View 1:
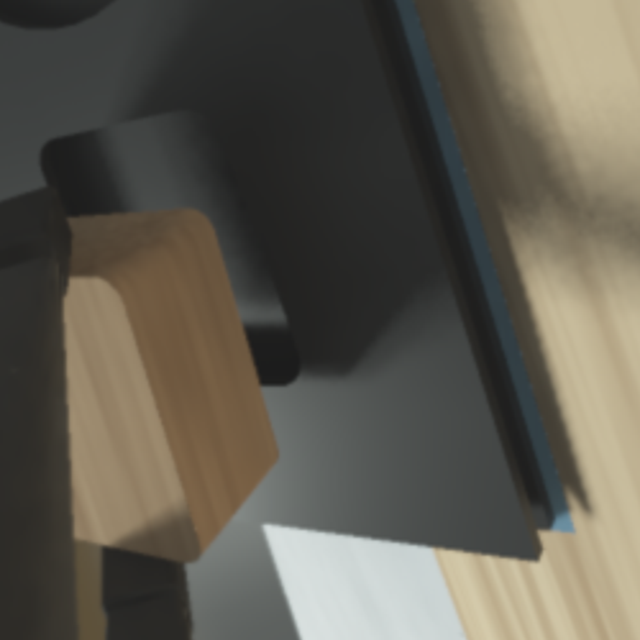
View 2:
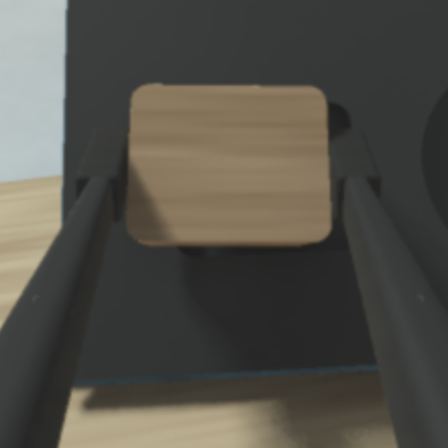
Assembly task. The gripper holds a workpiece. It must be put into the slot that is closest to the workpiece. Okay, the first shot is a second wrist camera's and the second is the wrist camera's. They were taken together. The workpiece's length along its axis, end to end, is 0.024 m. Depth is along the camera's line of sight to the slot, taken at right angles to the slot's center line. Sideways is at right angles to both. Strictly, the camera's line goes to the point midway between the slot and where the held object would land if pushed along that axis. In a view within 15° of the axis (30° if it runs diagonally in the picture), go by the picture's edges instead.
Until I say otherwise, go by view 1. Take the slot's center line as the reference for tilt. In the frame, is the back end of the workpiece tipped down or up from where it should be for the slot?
up
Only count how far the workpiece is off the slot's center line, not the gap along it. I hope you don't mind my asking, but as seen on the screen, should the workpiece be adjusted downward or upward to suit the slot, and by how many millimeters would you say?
Upward, 9 mm
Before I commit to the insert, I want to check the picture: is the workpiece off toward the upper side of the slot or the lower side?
It's off toward the lower side in the picture.
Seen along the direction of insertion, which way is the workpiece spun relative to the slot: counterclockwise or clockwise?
It's spun clockwise.
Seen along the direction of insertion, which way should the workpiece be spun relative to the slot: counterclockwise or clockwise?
It should be spun counterclockwise.
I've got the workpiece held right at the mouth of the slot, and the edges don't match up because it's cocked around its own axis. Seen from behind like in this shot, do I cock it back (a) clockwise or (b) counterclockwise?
b
